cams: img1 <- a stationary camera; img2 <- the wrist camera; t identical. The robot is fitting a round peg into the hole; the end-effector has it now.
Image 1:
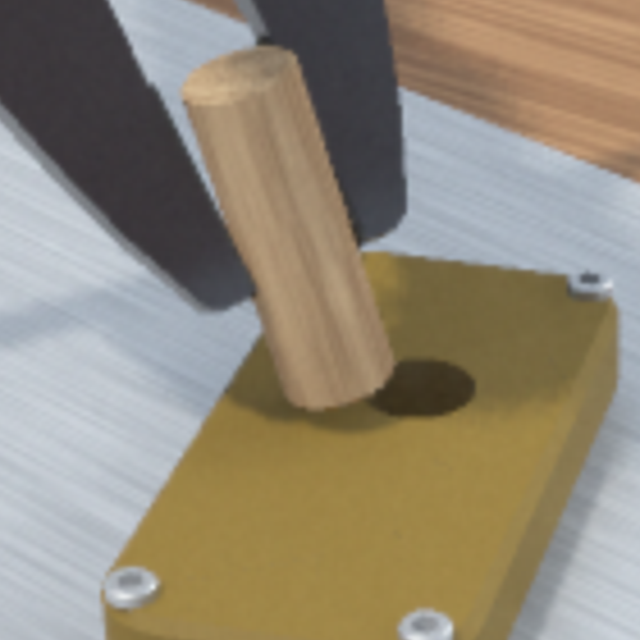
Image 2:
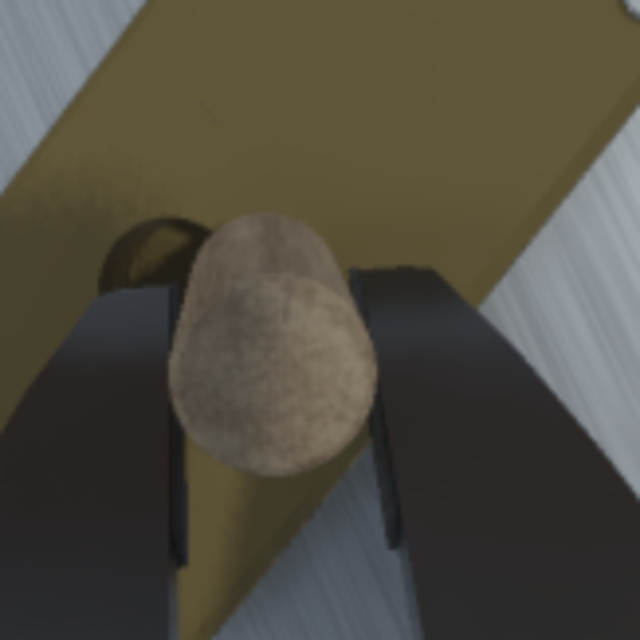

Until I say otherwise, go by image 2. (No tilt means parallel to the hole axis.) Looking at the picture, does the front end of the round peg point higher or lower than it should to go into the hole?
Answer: higher
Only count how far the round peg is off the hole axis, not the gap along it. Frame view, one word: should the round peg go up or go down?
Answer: down
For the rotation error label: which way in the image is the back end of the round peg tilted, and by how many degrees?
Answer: Right, 12°
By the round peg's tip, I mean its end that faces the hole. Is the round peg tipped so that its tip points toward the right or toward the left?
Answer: Its tip points toward the left.
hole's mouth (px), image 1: [418, 388]
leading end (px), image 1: [341, 381]
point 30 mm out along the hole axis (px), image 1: [412, 192]
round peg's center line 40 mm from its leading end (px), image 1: [251, 116]
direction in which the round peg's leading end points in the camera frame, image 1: [0.24, 0.78, 0.58]
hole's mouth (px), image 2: [169, 290]
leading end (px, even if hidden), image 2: [265, 285]
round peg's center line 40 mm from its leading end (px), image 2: [271, 360]
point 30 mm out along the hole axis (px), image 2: [78, 297]
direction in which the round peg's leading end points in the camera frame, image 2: [-0.03, -0.10, 0.99]
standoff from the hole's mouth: 4.2 mm
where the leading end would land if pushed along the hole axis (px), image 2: [273, 284]
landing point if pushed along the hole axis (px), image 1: [342, 408]
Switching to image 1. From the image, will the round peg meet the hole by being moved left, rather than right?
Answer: No
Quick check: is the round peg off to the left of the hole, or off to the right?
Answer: It's off to the left.
